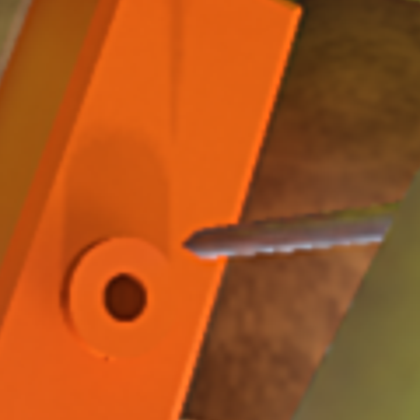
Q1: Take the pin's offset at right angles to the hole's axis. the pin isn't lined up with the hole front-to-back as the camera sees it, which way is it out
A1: back, away from the camera
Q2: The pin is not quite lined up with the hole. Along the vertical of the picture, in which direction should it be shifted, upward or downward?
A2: Downward
